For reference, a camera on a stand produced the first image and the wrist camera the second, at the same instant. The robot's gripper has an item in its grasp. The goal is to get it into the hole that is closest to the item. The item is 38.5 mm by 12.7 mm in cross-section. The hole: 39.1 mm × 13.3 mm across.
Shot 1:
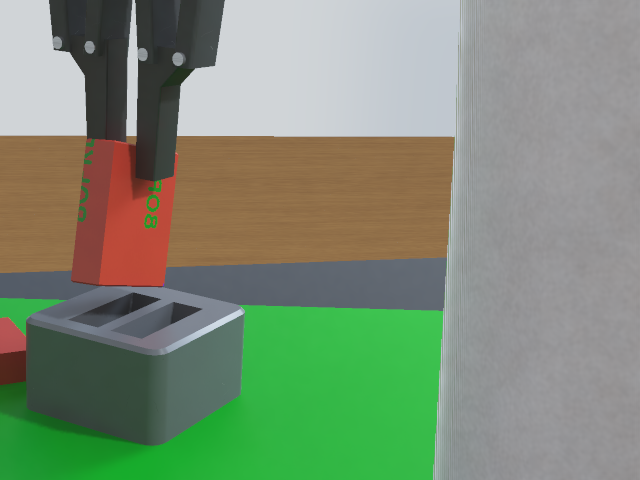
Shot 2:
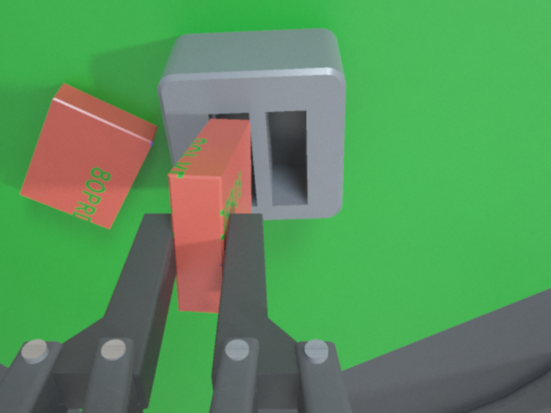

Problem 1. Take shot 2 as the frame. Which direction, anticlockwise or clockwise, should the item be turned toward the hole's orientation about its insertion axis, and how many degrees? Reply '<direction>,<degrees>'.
anticlockwise,2.5
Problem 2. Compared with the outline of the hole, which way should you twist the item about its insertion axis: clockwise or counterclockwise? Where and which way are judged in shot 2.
Twist it counterclockwise.
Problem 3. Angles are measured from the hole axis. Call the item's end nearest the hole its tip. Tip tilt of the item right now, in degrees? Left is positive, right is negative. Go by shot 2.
-6.9°
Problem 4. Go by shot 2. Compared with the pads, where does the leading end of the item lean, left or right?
right
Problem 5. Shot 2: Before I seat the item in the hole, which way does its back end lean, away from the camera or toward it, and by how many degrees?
Toward the camera, by 13.7 degrees.
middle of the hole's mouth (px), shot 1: (116, 309)
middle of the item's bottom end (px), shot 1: (118, 284)
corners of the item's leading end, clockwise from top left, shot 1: (72, 282), (137, 283), (161, 287), (98, 286)
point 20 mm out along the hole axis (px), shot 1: (117, 257)
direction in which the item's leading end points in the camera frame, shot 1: [-0.11, 0.99, 0.01]
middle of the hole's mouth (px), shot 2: (234, 163)
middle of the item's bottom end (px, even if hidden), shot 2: (232, 175)
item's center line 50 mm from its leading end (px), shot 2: (199, 246)
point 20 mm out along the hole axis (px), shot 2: (230, 198)
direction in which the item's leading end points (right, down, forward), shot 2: [0.08, -0.40, 0.91]
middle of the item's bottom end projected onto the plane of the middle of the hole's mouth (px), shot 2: (234, 160)
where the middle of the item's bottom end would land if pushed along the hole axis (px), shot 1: (118, 308)
